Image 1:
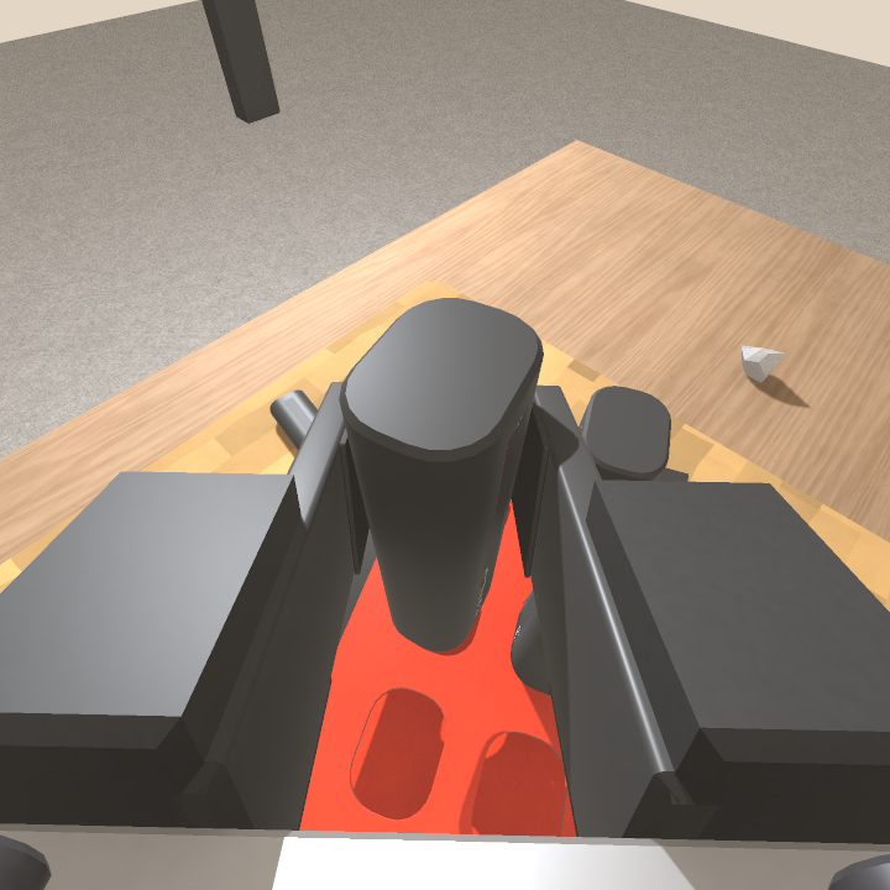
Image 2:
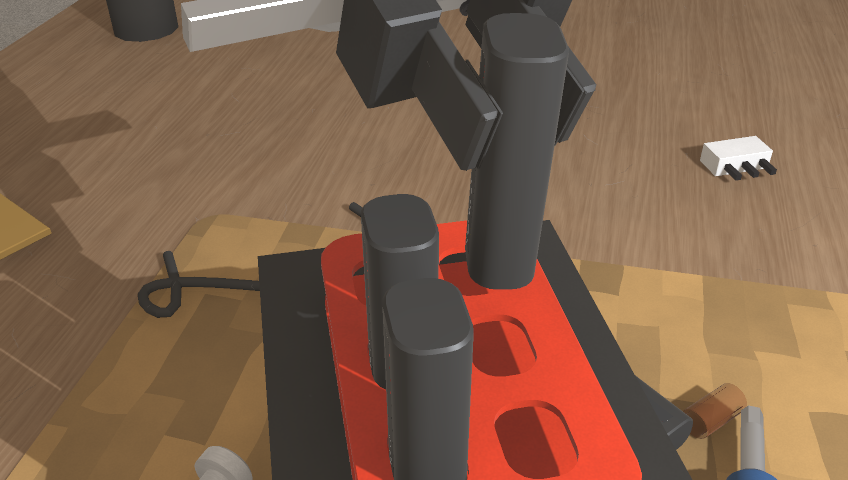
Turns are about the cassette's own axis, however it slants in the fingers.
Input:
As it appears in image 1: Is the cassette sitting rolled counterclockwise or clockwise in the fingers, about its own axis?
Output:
Clockwise
